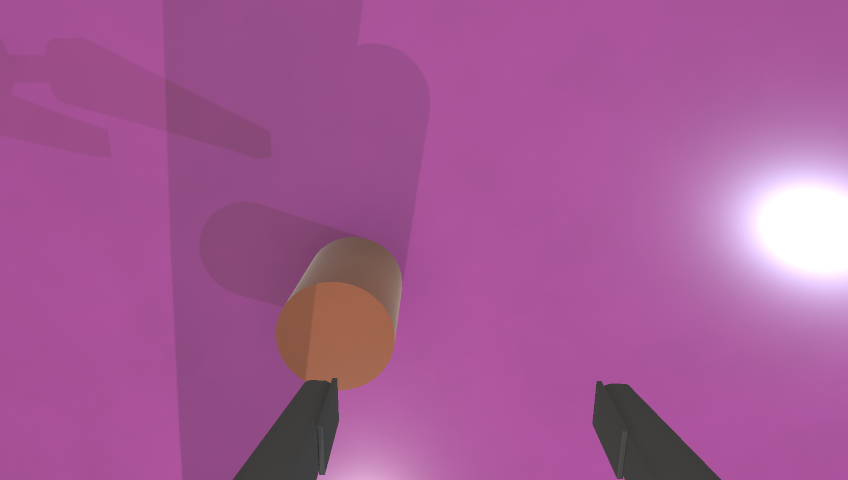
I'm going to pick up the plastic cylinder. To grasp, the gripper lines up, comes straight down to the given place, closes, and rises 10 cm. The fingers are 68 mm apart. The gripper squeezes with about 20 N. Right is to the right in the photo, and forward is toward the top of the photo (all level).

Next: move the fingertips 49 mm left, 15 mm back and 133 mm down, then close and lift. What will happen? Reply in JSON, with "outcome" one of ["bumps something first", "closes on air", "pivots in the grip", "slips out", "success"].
{"outcome": "success"}

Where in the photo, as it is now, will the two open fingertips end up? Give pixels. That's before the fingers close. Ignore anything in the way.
(282, 278) and (420, 280)
